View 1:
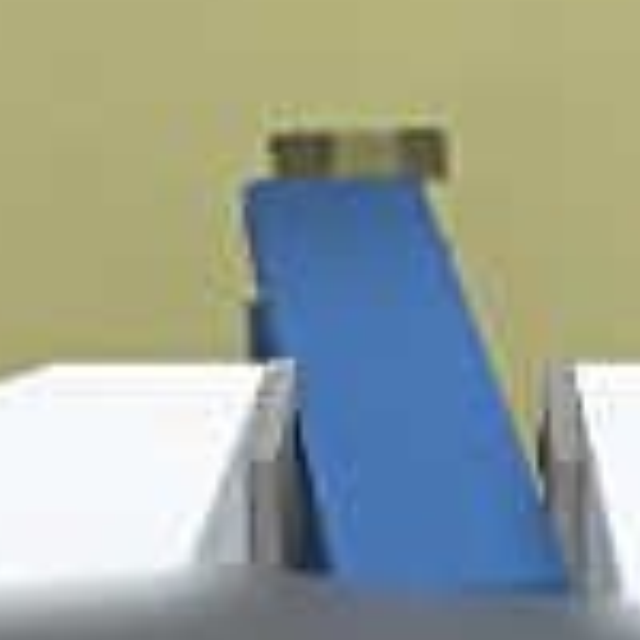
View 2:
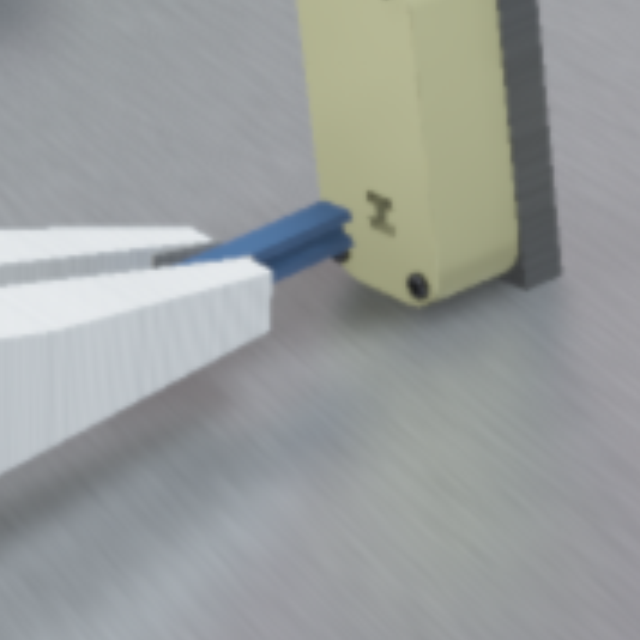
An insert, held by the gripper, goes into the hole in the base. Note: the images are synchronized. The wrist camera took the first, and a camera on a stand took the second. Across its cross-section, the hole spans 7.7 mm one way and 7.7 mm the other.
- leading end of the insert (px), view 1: [332, 262]
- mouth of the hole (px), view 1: [361, 214]
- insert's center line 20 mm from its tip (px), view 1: [379, 427]
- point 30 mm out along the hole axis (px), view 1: [343, 482]
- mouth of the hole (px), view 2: [380, 213]
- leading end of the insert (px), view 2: [338, 223]
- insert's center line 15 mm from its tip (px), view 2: [277, 250]
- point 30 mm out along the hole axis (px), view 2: [248, 268]
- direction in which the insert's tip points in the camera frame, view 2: [0.76, -0.32, 0.57]
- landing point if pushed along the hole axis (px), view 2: [377, 207]
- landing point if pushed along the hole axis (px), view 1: [338, 192]

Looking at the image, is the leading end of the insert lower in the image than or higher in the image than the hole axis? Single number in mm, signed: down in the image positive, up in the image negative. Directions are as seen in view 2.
-1

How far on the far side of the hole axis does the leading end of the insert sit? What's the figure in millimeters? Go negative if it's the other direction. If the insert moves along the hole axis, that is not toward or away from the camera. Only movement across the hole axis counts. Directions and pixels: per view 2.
0

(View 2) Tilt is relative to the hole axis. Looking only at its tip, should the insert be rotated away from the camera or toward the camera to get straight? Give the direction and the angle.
Toward the camera, 7°

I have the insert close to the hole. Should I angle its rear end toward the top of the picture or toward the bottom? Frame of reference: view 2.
Top

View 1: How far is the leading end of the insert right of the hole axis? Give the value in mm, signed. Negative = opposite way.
-1

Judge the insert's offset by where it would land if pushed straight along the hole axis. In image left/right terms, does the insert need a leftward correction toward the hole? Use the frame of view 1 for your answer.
No

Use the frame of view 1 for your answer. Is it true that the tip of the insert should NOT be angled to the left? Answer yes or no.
yes
